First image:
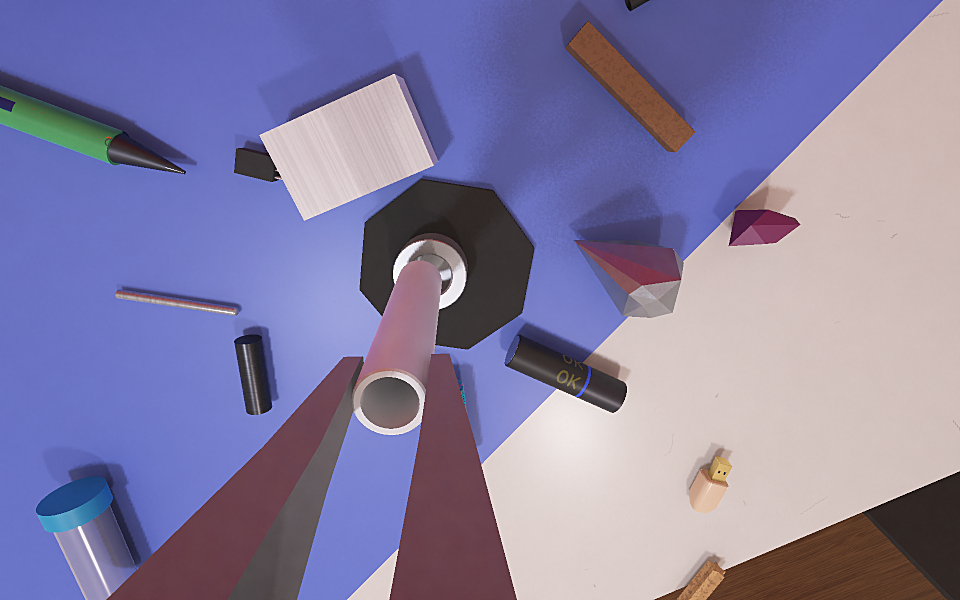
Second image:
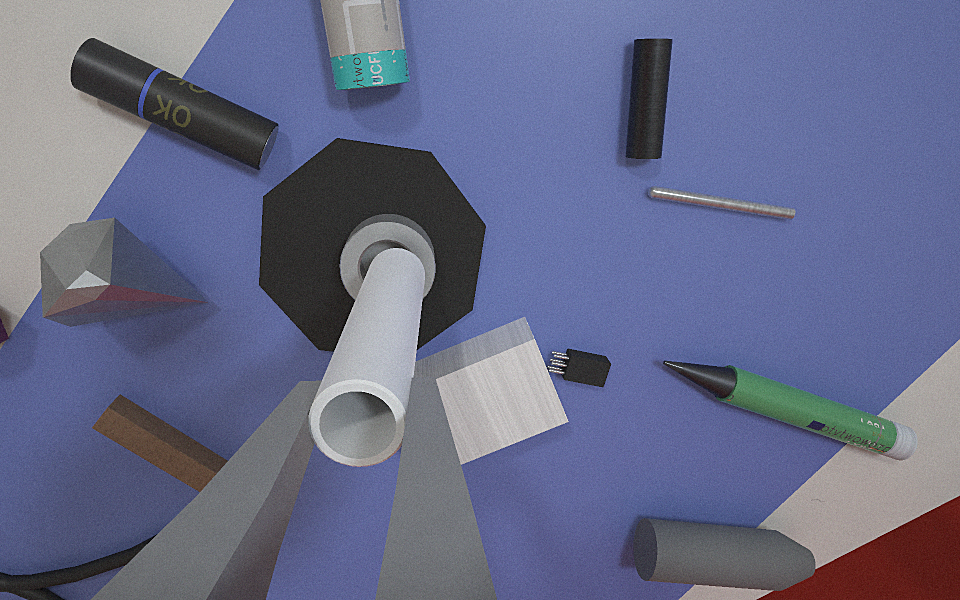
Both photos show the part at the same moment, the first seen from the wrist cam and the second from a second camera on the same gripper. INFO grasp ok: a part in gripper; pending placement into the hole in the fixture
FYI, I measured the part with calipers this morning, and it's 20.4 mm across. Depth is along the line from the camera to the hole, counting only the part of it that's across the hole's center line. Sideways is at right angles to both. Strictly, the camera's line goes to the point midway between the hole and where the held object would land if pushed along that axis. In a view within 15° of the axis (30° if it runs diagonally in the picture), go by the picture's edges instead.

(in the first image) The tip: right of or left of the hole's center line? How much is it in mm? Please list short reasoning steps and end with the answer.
Tip at (419, 281), hole at (429, 275)
Gap along the axis ≈ 8.9 mm
Pushed straight in, it lands at (422, 276)
Its miss has a component of 7.1 px left
Scale that way ≈ 2.09 px/mm
Offset = 7.1 / 2.09 = 3.4 mm
=> 3.4 mm left

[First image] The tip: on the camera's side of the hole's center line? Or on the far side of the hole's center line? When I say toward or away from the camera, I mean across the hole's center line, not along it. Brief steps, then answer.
The first image: tip at (419, 281), hole at (429, 275)
The second image: tip at (396, 275), hole at (387, 268)
Let g be the gap along the axis, d the offset away from the first image's camera, and s the offset to the right in the first image
s ≈ -3.4 mm
In the first image it looks 3.9 mm out along the axis: 0.3 g + 0.95 d + 0.02 s = 3.9
In the second image it looks 1.8 mm out along the axis: 0.28 g - 0.94 d - 0.17 s = 1.8
Solving: g = 8.9 mm, d = 1.4 mm
=> far side

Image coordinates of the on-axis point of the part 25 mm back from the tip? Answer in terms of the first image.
(415, 299)

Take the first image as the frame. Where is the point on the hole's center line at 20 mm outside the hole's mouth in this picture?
(425, 288)

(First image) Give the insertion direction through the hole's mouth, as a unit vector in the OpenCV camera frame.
[0.00, -0.33, 0.94]

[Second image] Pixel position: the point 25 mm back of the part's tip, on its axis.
(391, 297)

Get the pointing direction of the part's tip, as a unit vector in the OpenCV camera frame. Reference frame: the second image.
[-0.04, -0.33, 0.94]

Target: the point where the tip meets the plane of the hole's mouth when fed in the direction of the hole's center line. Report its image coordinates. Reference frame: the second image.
(397, 268)
